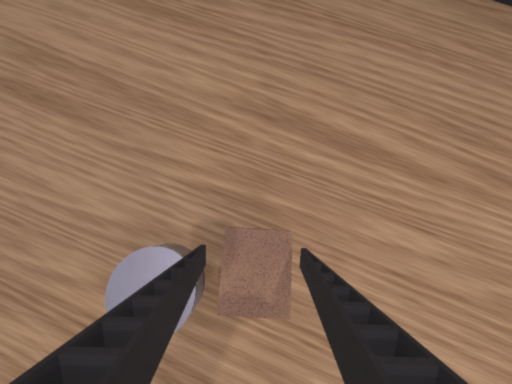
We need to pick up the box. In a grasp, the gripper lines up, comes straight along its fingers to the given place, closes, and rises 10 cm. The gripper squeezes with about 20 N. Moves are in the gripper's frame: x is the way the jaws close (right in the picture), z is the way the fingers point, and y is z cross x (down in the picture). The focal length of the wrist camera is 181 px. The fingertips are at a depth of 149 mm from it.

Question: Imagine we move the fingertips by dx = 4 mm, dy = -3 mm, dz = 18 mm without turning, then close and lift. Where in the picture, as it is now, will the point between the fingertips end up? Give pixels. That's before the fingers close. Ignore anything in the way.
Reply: (258, 243)

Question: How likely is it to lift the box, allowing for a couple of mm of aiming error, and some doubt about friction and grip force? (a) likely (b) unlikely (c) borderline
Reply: c

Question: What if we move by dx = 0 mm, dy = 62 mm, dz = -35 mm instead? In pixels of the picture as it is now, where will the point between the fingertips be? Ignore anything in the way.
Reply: (249, 366)

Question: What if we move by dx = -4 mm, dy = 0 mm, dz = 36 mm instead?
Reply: (249, 237)
